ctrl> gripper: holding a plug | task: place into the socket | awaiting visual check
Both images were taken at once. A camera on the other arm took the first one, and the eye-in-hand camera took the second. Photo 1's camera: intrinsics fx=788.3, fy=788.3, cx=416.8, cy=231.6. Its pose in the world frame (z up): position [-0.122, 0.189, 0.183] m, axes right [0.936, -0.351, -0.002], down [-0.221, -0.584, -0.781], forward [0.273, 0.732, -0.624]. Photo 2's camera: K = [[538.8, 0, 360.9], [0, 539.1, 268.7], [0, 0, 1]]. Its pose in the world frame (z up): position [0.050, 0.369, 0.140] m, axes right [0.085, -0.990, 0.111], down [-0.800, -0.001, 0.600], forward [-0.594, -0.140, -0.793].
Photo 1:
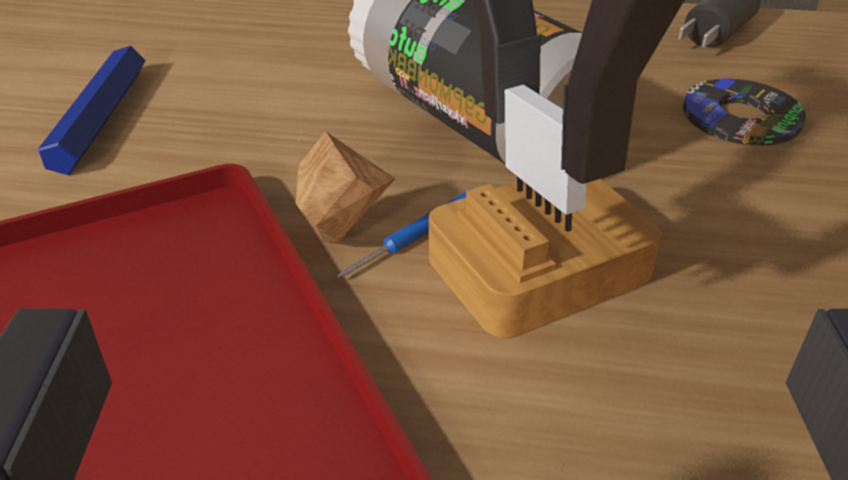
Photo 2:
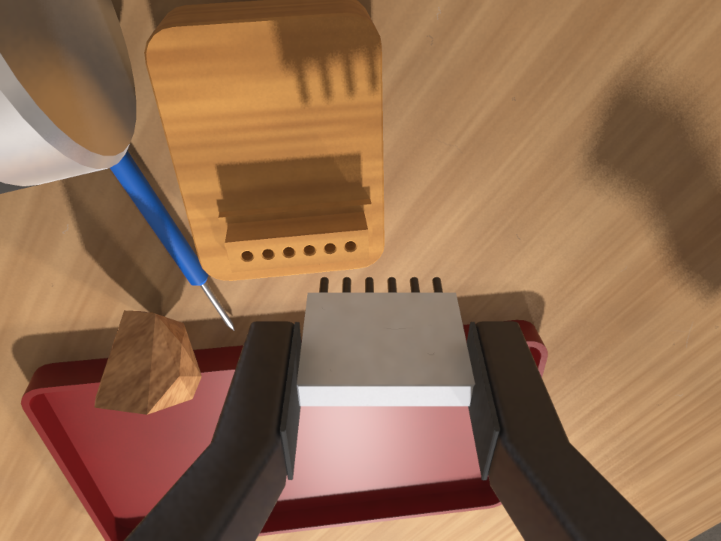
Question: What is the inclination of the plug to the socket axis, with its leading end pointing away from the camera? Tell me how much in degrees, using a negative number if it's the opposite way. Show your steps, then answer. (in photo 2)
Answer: If it were straight, the plug would be seen about 39° from end-on
It's seen about 40° from end-on
Its tail end leans 40 - 39 = 1° further from the camera, so its leading end points nearer to the camera
Final answer: -1

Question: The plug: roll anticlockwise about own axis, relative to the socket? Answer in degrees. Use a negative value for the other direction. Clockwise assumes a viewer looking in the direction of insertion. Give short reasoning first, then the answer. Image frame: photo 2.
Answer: Across its leading end, its midline runs from (321, 280) to (439, 280)
Matched to the socket, that would run from (321, 282) to (439, 278)
So it's rolled about 2° clockwise
Final answer: -2

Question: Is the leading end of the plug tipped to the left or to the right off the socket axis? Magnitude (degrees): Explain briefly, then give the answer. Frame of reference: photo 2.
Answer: Leading end at (380, 280)
30 mm back along its center line: (385, 385)
If it were straight, that would be at (403, 381)
The difference has a component of 18.4 px to the left
At about 5.45 px/mm, that's 18.4 / 5.45 = 3.4 mm
Its tail end leans asin(3.4 / 30) = 7° that way, so its leading end points to the right
Final answer: 7° right
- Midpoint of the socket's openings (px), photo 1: (506, 215)
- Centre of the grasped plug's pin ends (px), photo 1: (543, 209)
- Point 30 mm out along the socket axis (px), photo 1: (513, 134)
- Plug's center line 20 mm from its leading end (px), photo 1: (544, 148)
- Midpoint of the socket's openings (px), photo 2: (299, 251)
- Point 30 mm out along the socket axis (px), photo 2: (302, 336)
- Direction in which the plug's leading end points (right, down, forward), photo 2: [0.00, -0.62, 0.78]
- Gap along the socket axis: 14.4 mm
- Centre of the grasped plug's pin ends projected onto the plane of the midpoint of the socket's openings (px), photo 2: (372, 244)
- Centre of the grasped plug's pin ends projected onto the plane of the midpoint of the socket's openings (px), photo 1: (538, 247)

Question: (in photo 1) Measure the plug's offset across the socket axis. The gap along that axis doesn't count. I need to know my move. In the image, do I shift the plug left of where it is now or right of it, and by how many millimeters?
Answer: Left of it, 10.9 mm

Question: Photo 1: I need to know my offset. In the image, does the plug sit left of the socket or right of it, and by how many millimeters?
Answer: Right of it, 10.9 mm
